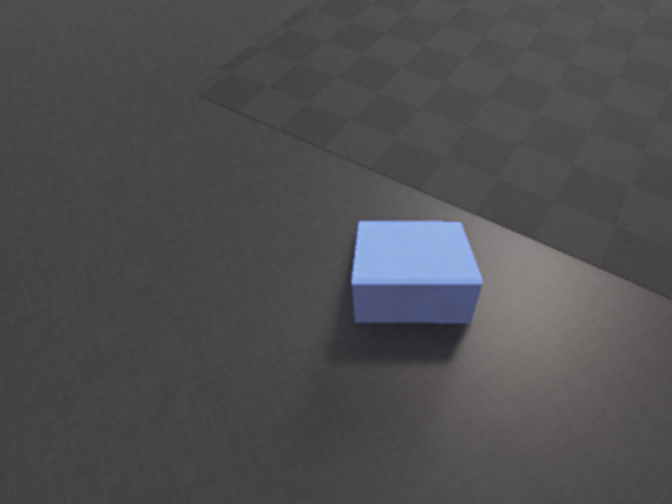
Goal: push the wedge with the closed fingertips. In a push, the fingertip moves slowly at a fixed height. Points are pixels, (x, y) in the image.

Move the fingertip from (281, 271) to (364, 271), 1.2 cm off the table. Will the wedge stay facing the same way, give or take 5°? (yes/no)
yes
